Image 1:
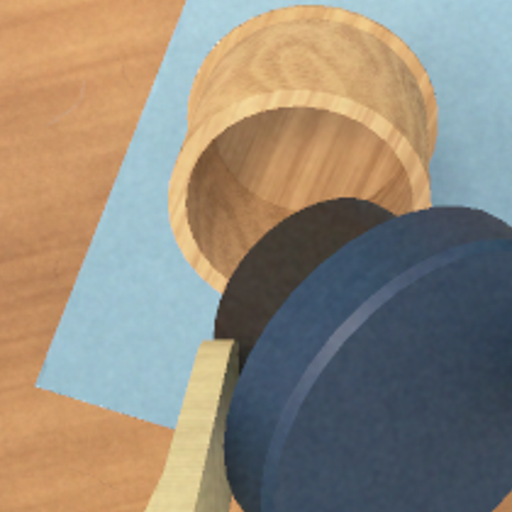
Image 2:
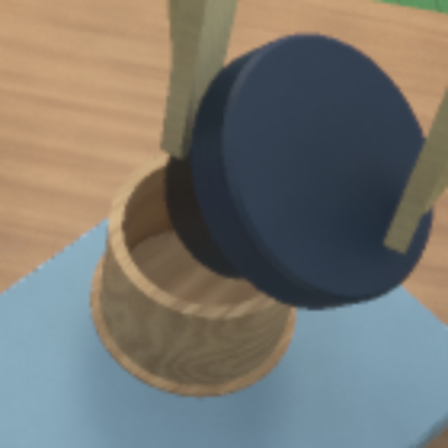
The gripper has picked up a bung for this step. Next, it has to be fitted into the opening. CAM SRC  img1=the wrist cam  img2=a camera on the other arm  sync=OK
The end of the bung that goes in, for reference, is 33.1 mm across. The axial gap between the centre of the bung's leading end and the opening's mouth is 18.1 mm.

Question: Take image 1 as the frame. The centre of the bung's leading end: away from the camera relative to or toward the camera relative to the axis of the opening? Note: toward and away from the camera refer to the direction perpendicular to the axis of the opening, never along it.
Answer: Away
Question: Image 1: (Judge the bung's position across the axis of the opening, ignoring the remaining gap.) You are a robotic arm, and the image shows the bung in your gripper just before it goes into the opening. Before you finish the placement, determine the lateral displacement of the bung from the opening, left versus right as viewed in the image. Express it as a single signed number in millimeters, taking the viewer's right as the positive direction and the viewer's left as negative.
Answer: +3.8 mm
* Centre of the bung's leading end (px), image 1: (316, 298)
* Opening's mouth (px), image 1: (300, 208)
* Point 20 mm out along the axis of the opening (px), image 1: (288, 287)
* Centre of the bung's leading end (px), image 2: (231, 197)
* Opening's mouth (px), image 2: (209, 229)
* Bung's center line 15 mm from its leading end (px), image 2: (285, 180)
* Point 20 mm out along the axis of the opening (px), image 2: (222, 171)
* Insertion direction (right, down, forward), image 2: [0.01, 0.60, 0.80]
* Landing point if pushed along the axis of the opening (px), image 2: (218, 249)
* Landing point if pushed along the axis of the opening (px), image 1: (324, 227)
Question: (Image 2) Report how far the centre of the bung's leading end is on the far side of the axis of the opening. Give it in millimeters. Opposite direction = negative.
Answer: -3.9
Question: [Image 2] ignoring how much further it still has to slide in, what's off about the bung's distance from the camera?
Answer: it's too close
